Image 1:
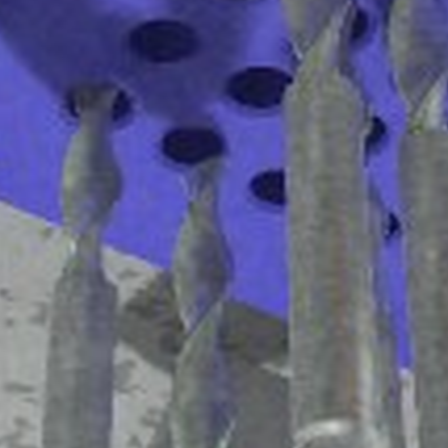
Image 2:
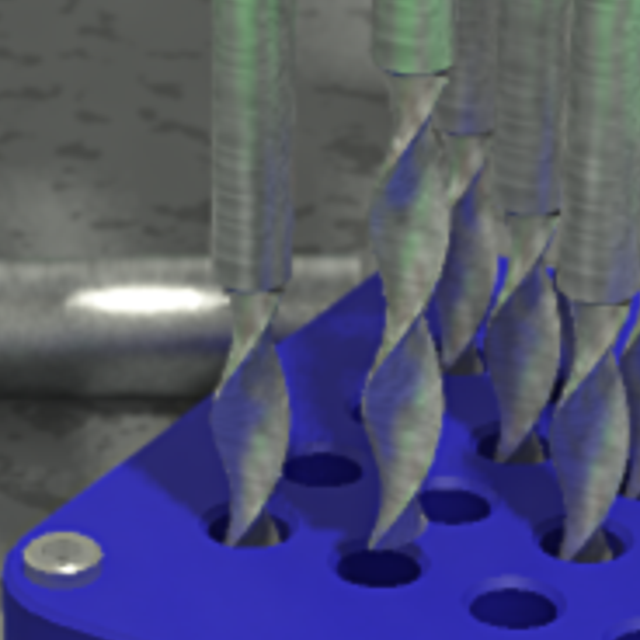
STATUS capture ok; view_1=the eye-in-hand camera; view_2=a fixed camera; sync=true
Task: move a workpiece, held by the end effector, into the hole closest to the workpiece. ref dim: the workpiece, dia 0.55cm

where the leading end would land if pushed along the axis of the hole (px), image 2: (396, 562)
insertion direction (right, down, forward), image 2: [0.03, 0.87, 0.49]
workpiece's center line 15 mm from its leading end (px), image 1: (203, 311)
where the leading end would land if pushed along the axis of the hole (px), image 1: (205, 151)
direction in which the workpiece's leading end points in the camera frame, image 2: [0.03, 0.87, 0.49]
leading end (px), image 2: (397, 534)

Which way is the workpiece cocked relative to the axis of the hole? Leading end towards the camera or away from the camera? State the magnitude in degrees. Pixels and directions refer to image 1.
0 degrees
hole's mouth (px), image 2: (378, 562)
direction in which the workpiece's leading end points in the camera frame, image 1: [0.03, -0.74, 0.68]
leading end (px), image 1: (205, 170)
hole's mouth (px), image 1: (192, 151)
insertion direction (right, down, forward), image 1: [0.03, -0.74, 0.68]
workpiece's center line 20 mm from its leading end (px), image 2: (406, 270)
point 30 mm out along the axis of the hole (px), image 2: (390, 161)
